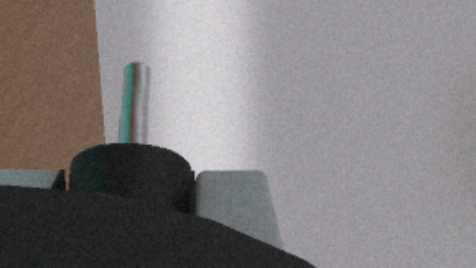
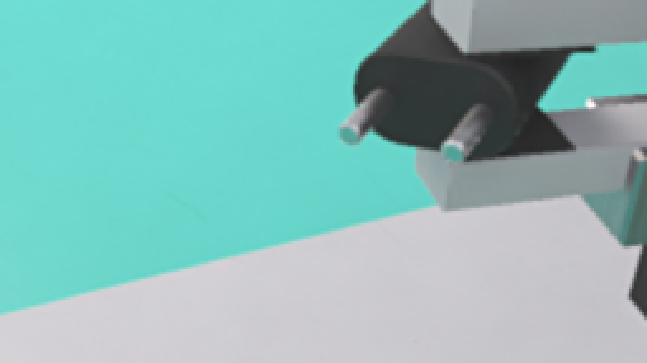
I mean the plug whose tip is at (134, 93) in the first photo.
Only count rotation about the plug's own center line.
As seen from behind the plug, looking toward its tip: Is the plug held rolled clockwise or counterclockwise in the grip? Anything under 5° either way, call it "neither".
Clockwise

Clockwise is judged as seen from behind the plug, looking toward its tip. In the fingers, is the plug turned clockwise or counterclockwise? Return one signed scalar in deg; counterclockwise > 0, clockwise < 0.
-8

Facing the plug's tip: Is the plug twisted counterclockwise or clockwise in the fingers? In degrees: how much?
Counterclockwise, 8°
